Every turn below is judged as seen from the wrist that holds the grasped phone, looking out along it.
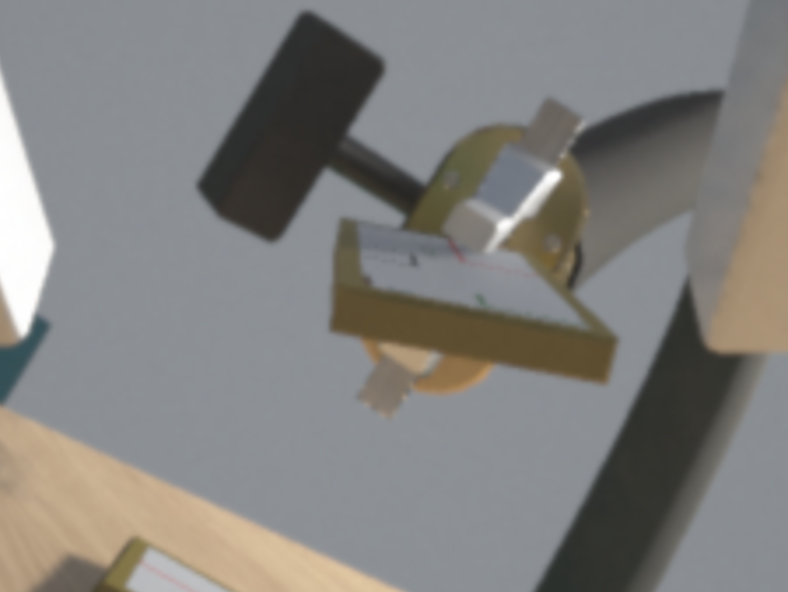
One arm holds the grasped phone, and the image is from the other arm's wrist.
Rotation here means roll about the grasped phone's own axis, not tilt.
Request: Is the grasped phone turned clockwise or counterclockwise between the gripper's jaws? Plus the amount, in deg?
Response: clockwise, 20.2°
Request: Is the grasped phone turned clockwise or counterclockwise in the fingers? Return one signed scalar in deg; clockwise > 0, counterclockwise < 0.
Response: +20.2
